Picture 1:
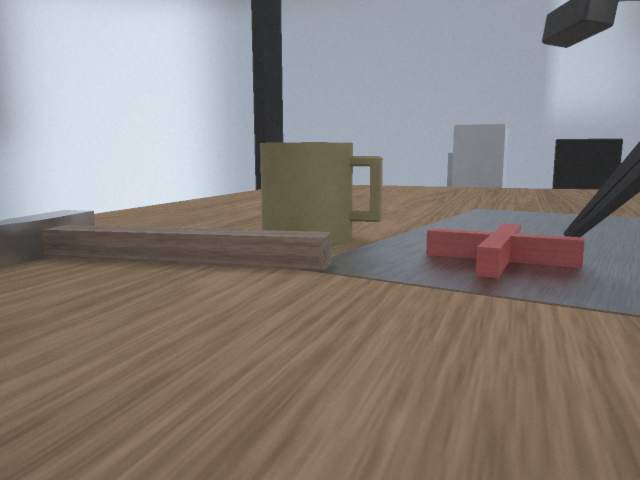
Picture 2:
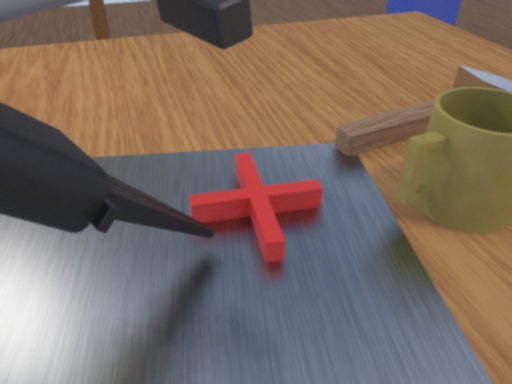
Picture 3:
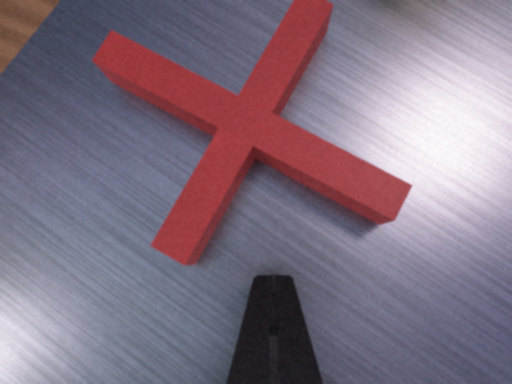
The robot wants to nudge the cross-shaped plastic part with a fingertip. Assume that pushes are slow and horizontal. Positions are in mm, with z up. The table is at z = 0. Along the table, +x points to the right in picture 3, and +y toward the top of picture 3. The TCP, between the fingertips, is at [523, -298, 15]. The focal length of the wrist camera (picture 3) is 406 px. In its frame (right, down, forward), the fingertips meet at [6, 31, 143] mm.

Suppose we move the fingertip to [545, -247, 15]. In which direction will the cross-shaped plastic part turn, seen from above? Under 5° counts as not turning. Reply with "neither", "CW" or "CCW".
CCW
